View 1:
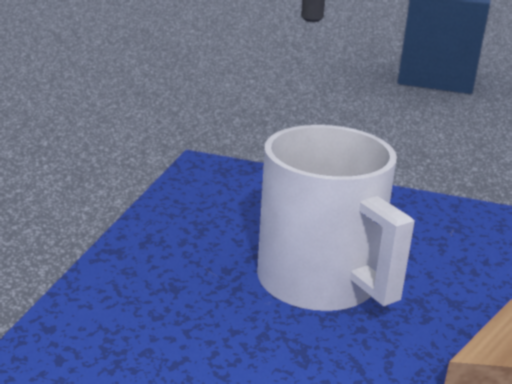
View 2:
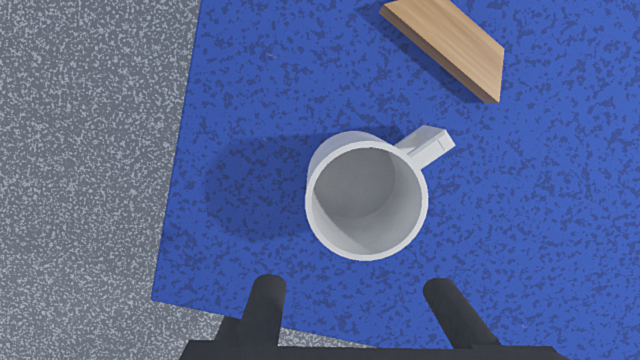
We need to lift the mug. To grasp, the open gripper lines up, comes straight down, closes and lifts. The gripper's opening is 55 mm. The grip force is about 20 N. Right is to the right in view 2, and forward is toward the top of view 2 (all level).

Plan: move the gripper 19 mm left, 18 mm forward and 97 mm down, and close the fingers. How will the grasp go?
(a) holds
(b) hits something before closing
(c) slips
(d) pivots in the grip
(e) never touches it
a
